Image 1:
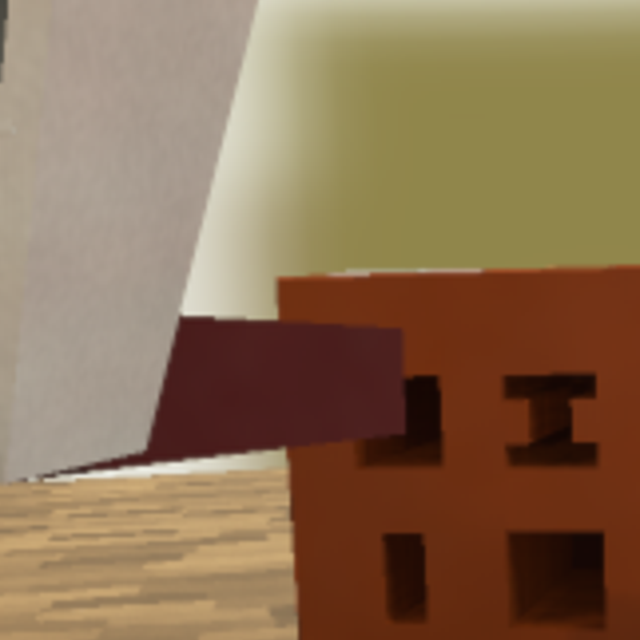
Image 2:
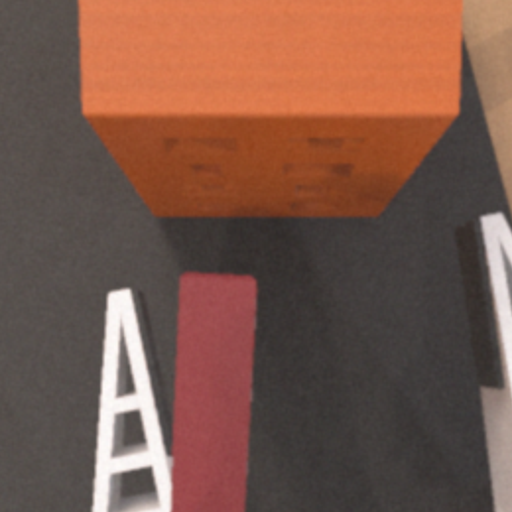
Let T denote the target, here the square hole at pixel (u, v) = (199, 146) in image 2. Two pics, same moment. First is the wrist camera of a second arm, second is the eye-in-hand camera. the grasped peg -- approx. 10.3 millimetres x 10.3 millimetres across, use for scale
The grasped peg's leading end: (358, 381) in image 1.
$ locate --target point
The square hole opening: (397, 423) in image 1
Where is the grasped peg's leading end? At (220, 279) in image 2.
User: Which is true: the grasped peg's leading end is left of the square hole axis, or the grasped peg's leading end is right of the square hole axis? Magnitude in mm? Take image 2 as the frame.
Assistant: Right, 2.7 mm
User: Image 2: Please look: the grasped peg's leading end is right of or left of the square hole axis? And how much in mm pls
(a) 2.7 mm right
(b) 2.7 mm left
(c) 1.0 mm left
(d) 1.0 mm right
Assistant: a
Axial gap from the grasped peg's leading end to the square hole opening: 19.0 mm
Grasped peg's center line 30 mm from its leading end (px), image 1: (198, 386)
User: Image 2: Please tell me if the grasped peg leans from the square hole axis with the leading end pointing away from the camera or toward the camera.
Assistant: Away
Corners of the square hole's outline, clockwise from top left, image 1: (350, 377), (439, 375), (444, 468), (355, 469)
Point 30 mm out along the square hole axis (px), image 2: (202, 359)
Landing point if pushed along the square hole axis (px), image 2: (219, 136)
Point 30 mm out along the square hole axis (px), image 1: (288, 455)
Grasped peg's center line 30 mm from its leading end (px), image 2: (209, 492)
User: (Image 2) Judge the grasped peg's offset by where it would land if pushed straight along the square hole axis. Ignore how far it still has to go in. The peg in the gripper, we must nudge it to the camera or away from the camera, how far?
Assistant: Away from the camera, 6.2 mm.
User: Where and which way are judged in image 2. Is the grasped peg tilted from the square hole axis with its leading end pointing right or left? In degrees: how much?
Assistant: Right, 3 degrees
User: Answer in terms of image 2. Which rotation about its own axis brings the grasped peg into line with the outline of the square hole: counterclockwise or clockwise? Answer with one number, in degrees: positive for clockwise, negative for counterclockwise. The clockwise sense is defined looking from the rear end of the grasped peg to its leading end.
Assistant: 0
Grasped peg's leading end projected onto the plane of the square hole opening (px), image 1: (419, 369)
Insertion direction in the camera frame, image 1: [0.20, -0.16, 0.97]
